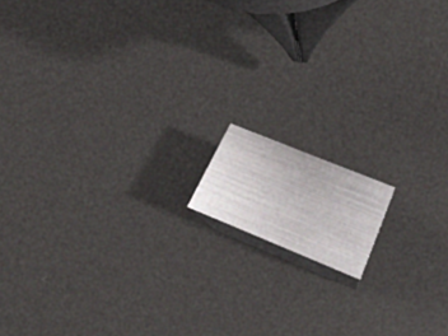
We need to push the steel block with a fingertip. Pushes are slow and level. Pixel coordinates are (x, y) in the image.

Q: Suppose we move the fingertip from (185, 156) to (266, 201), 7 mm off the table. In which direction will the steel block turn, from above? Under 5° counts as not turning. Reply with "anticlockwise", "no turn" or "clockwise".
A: no turn
